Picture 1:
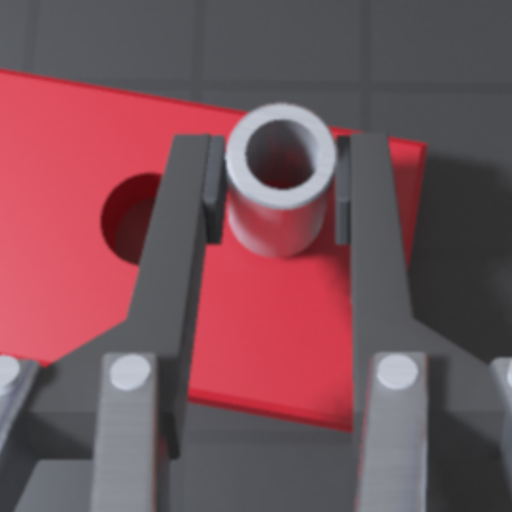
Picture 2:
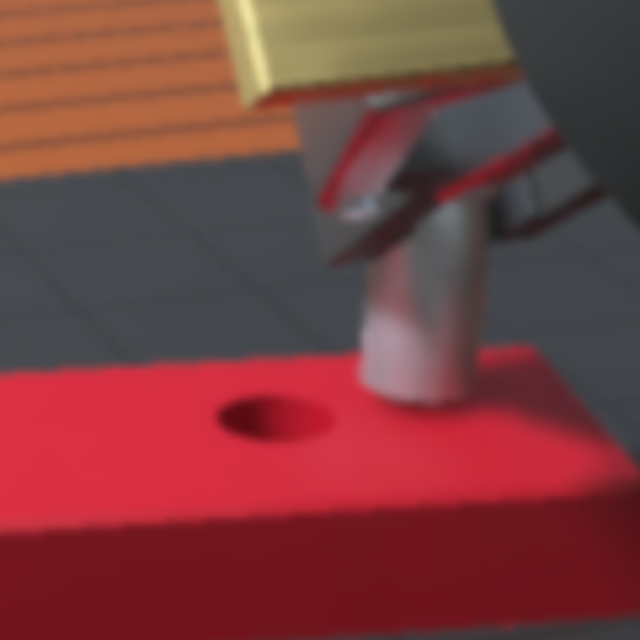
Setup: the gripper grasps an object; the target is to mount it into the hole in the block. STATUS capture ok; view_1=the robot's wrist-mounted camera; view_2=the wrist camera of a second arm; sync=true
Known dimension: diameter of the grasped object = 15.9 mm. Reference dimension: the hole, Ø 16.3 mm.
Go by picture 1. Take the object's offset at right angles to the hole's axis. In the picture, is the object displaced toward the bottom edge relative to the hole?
No
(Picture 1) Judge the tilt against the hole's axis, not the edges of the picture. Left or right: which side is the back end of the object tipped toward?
Right
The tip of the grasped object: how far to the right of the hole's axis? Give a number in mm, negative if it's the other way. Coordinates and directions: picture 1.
21.5
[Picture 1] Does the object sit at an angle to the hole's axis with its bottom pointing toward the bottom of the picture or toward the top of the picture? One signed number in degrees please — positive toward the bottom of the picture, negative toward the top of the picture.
1
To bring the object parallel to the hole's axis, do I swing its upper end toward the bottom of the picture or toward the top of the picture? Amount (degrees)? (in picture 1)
Down, 1 deg
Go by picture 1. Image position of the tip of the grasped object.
[276, 211]
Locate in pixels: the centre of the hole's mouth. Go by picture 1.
[148, 218]
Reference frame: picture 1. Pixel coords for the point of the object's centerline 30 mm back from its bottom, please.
[282, 156]
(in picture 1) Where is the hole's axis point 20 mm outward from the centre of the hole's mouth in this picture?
[131, 188]
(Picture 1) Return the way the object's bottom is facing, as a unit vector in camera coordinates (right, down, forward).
[-0.08, 0.35, 0.93]
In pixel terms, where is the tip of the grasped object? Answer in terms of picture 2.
[417, 381]
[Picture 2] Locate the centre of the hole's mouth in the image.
[275, 418]
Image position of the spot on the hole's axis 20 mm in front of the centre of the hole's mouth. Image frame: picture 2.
[279, 277]
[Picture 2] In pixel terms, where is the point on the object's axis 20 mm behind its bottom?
[430, 240]
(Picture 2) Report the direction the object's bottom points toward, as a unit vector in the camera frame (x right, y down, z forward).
[0.00, 0.91, 0.42]
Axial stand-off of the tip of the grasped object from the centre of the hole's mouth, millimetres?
2.3 mm
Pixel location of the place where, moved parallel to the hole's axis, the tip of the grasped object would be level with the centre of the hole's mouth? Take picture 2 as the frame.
[416, 397]
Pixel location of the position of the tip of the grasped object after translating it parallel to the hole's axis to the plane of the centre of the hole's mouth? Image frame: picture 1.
[276, 214]
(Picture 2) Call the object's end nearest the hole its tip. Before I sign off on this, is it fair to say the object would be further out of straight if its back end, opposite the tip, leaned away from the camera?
Yes
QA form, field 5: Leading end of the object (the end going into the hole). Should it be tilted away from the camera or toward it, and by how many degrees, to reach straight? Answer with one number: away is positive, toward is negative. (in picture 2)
3°
